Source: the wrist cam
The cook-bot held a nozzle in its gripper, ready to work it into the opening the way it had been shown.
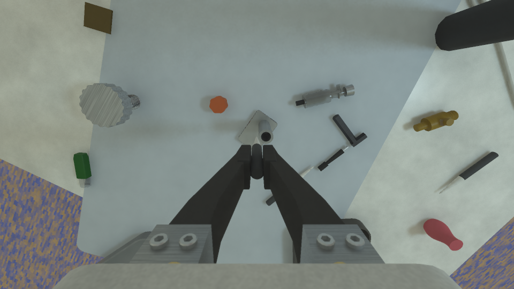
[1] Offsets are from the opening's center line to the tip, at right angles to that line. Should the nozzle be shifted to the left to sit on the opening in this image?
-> No
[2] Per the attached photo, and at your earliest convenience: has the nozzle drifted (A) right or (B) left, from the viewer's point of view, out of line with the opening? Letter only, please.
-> B
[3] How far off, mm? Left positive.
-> 10.2 mm
